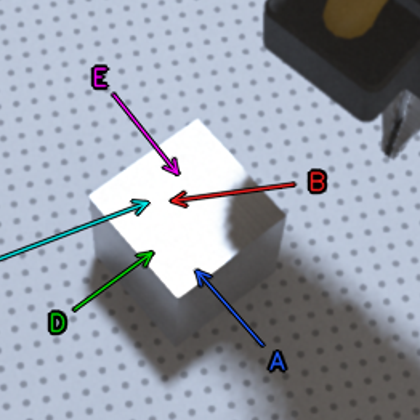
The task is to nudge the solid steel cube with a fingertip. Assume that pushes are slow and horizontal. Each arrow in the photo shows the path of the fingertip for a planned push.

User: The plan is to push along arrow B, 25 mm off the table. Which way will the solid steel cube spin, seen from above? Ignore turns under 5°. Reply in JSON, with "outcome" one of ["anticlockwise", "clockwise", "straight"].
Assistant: {"outcome": "anticlockwise"}
